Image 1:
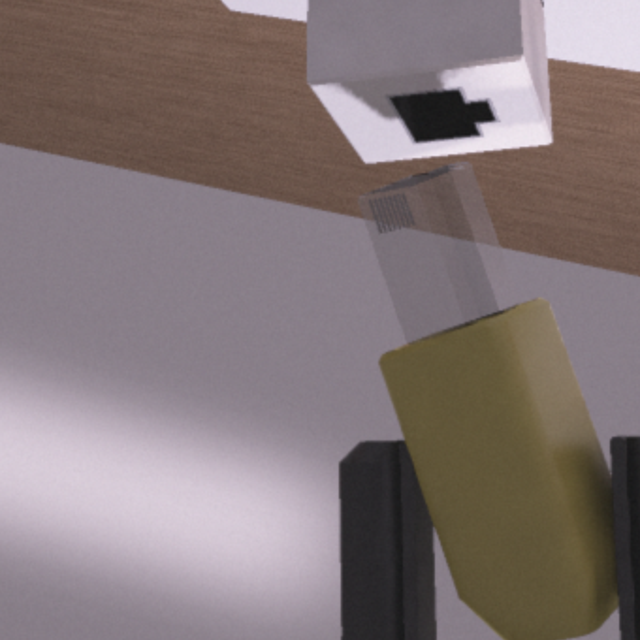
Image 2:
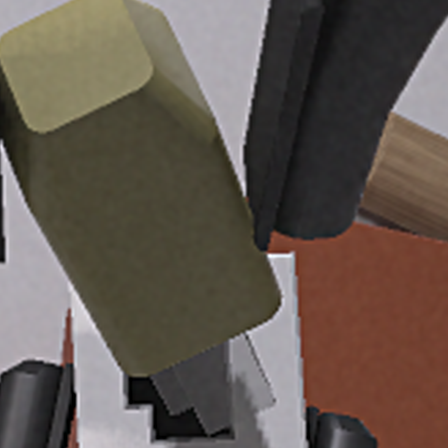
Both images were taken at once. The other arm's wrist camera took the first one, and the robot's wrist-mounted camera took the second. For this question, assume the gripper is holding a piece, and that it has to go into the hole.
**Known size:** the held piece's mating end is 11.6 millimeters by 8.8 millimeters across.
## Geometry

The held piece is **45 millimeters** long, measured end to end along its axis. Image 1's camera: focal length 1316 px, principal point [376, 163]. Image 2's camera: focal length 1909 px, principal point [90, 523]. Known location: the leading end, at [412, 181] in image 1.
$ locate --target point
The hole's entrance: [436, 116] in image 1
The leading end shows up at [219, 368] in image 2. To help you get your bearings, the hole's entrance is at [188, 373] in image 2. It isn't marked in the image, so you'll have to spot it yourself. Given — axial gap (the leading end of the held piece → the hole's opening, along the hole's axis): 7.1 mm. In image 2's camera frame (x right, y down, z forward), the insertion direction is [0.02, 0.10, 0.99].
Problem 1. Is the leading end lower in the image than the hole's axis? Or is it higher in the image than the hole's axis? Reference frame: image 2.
Lower

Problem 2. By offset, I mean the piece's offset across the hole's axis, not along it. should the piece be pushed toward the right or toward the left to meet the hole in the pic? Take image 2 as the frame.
toward the left

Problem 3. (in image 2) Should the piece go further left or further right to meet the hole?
left

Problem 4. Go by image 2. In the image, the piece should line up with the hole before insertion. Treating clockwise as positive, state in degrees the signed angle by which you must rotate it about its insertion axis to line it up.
+19°

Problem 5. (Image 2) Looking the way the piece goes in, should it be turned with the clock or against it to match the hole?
With it

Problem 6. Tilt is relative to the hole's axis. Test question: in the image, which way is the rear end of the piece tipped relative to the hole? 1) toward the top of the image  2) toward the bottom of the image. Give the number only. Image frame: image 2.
1

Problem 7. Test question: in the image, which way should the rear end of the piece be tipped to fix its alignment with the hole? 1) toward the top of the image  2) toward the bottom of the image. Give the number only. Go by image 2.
2

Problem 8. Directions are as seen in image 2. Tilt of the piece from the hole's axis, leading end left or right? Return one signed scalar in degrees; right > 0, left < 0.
15

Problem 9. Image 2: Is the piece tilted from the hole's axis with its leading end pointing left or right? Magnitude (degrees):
Right, 15 deg

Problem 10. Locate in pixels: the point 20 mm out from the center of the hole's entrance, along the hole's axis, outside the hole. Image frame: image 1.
[442, 308]

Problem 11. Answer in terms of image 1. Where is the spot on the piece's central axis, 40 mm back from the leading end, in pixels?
[550, 574]

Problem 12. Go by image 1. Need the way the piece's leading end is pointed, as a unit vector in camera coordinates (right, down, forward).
[-0.33, -0.94, 0.11]

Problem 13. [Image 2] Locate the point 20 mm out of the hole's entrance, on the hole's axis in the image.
[196, 329]

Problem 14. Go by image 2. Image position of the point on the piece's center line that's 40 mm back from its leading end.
[93, 100]

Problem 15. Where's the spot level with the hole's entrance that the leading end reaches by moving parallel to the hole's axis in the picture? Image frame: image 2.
[215, 382]

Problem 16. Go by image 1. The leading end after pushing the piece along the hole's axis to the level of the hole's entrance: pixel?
[410, 115]
